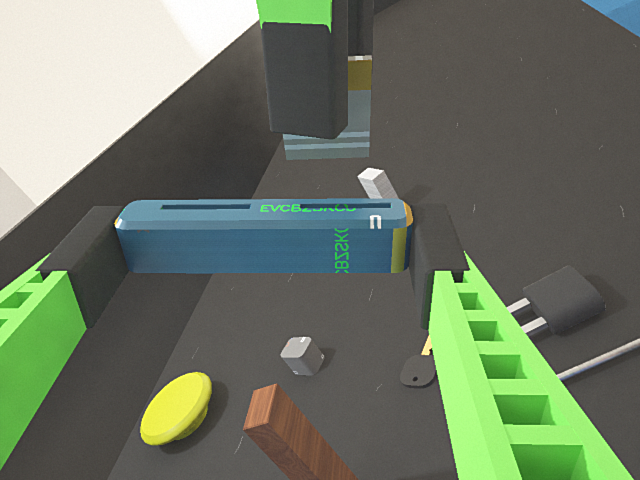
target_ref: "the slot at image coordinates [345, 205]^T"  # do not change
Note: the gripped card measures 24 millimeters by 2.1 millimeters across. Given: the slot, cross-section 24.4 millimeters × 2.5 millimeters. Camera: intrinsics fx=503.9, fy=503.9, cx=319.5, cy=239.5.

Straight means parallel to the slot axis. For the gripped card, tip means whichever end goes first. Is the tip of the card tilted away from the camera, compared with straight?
Yes
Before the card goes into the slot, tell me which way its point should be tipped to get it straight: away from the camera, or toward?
Toward
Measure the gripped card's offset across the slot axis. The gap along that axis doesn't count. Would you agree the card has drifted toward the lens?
No
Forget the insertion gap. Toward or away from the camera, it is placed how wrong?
Too far away from the camera
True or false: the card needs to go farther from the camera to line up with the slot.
False
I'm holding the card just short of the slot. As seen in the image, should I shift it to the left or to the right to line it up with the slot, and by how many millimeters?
To the right, 5 mm
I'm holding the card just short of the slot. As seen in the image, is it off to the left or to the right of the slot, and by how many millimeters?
To the left, 5 mm
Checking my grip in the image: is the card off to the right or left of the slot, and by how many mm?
Left, 5 mm
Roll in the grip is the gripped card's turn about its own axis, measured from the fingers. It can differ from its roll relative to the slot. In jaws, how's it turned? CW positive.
-21°
